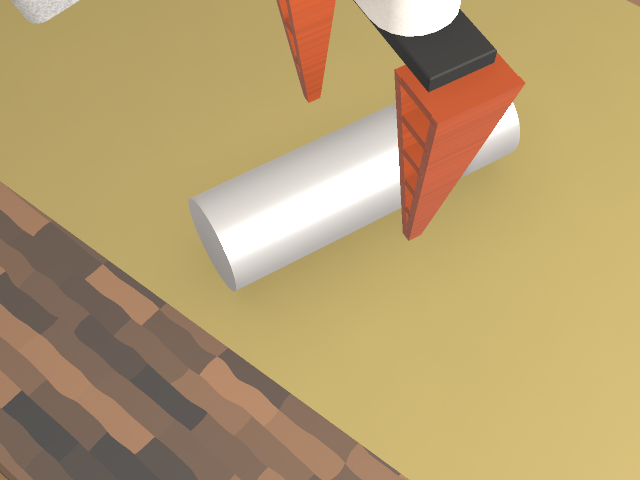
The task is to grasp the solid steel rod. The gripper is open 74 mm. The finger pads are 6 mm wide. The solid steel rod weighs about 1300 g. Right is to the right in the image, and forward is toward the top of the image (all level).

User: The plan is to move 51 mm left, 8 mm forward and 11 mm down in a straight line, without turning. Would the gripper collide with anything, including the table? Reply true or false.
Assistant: true
